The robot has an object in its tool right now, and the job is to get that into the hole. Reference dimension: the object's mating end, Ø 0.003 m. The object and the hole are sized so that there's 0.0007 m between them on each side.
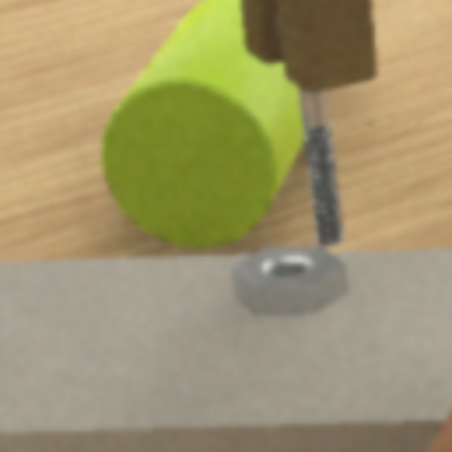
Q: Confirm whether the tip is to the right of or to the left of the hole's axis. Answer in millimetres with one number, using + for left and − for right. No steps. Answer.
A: -4.7
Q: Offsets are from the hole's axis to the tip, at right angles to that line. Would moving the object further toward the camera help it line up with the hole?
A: Yes
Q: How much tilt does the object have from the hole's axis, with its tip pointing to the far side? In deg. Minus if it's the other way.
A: -1
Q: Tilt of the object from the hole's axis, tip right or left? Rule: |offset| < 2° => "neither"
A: neither
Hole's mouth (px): [288, 266]
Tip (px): [330, 241]
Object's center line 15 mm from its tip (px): [314, 103]
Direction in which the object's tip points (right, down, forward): [0.05, 0.86, 0.51]
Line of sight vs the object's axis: 69°
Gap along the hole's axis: 1.4 mm
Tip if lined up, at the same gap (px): [286, 253]
